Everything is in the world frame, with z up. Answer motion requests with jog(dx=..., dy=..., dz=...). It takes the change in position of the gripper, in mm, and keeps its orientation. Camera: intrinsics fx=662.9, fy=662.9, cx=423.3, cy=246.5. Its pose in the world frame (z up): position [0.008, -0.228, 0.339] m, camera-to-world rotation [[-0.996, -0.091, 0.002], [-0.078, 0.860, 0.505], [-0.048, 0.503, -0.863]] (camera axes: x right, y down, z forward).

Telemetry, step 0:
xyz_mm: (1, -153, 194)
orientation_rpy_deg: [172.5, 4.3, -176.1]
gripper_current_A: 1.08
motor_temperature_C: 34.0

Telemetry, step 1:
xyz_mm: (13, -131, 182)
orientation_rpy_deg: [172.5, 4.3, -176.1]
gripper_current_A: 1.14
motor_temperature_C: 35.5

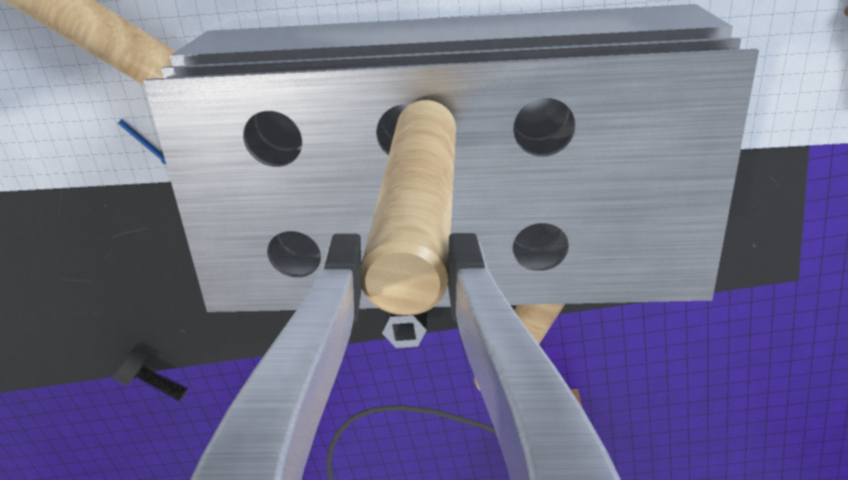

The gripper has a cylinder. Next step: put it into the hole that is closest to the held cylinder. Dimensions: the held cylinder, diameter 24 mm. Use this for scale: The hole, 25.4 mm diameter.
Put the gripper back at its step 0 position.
jog(dx=-12, dy=-22, dz=12)
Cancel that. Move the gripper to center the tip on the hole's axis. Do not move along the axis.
jog(dx=8, dy=5, dz=0)
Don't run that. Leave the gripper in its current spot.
jog(dx=0, dy=0, dz=0)
